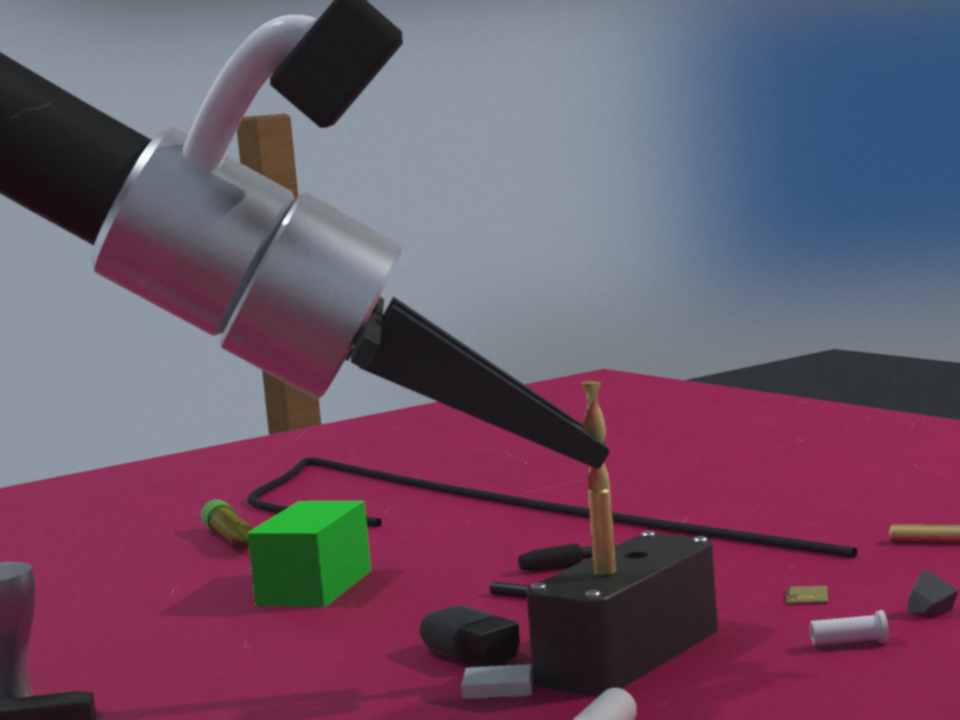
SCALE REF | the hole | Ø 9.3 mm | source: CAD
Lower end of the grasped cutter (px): (605, 573)
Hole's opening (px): (636, 555)
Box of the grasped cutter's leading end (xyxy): [596, 571, 614, 576]
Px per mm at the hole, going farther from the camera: 0.7
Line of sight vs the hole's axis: 74 degrees
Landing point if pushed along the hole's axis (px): (605, 574)
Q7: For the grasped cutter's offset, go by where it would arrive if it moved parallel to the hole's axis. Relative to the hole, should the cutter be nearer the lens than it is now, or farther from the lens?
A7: Farther
